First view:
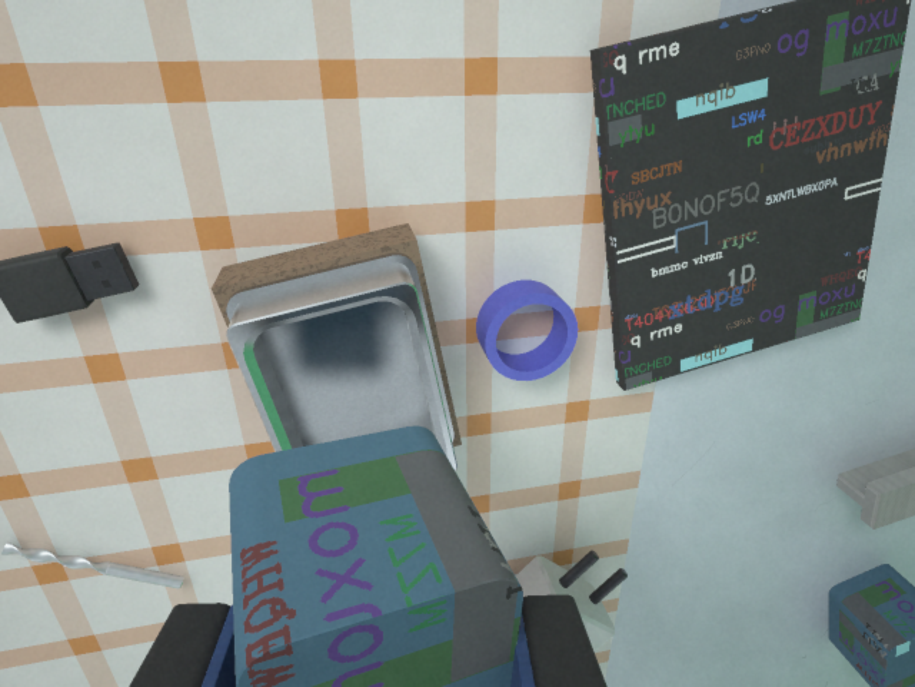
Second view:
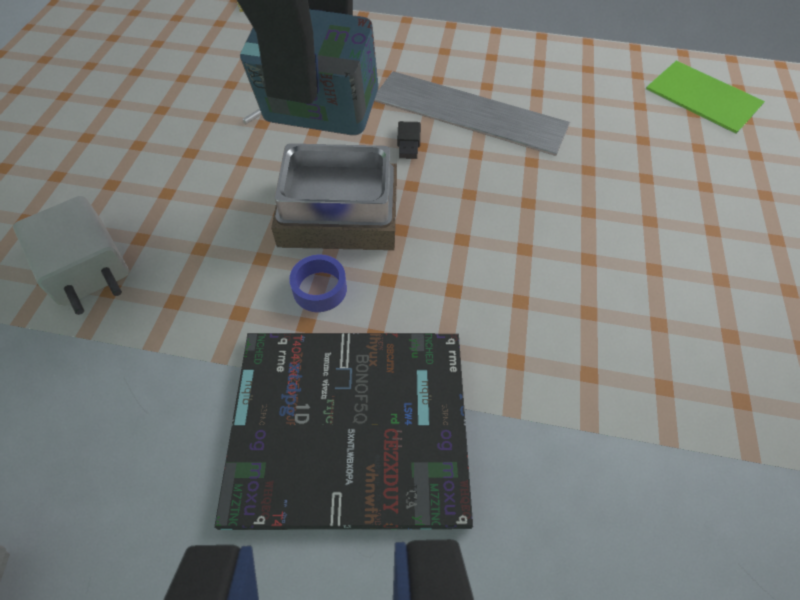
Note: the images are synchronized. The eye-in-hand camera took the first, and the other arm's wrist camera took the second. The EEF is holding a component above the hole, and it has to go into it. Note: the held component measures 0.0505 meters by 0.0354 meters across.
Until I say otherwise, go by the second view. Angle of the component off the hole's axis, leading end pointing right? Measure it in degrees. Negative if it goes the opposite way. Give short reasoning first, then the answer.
Leading end at [321, 100]
10 mm back along its center line: [317, 84]
If it were straight, that would be at [318, 82]
The difference has a component of 1.6 px left
At about 2.17 px/mm, that's 1.6 / 2.17 = 0.7 mm
Its tail end leans asin(0.7 / 10) = 4° that way, so its leading end points right
Answer: 4

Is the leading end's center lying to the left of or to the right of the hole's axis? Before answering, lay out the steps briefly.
Leading end at [321, 100], hole at [334, 172]
Gap along the axis ≈ 41.9 mm
Pushed straight in, it lands at [329, 166]
Its miss has a component of 4.0 px left
Scale that way ≈ 1.85 px/mm
Offset = 4.0 / 1.85 = 2.2 mm
Answer: left

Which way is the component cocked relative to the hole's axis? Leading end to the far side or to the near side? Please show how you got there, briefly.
Leading end at [321, 100]
10 mm back along its center line: [317, 84]
If it were straight, that would be at [318, 82]
The difference has a component of 1.9 px to the near side
At about 1.34 px/mm, that's 1.9 / 1.34 = 1.4 mm
Its tail end leans asin(1.4 / 10) = 8° that way, so its leading end points to the far side
Answer: far side

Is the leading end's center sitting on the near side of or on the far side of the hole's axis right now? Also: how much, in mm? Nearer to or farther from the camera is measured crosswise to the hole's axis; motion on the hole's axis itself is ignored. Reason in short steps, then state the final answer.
The second view: leading end at [321, 100], hole at [334, 172]
The first view: leading end at [345, 548], hole at [354, 409]
Let g be the gap along the axis, d the offset away from the second view's camera, and s the offset to the right in the second view
s ≈ -2.2 mm
In the second view it looks 33.6 mm out along the axis: 0.72 g + 0.69 d = 33.6
In the first view it looks -3.7 mm across the axis (right is positive): -0.93 d - 0.36 s = -3.7
Solving: g = 42.0 mm, d = 4.8 mm
Answer: 4.8 mm to the far side

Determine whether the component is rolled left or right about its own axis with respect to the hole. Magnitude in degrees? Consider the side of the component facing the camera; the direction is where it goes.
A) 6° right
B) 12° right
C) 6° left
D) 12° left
D
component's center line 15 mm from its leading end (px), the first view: [363, 615]
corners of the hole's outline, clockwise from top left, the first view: [244, 338], [402, 298], [444, 467], [312, 504]
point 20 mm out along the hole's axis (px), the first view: [358, 458]
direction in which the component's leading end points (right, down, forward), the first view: [-0.36, -0.43, 0.83]
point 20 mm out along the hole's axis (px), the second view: [330, 142]
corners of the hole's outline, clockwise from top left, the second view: [290, 147], [383, 149], [380, 198], [281, 195]
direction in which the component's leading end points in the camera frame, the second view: [0.04, 0.40, 0.91]
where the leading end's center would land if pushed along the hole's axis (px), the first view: [340, 423]

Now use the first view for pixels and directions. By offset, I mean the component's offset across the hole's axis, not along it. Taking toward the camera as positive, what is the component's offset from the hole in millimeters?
-3.8 mm

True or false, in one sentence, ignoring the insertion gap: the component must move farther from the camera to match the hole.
False, it must not move farther from the camera.
